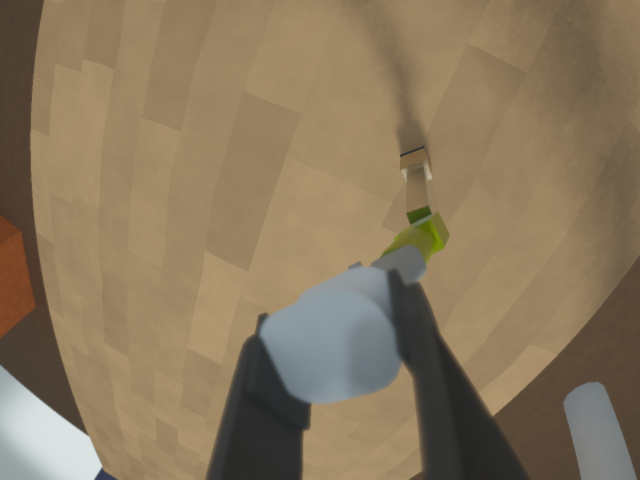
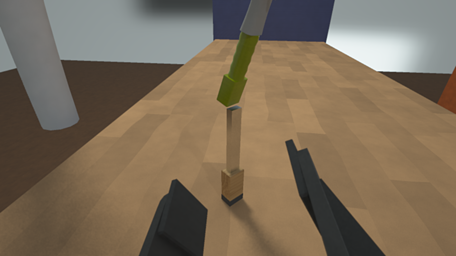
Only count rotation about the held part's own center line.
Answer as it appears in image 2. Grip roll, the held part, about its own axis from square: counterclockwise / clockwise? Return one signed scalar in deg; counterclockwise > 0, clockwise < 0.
6
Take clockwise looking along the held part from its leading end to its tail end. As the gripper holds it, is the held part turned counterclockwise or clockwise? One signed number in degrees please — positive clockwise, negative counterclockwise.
6
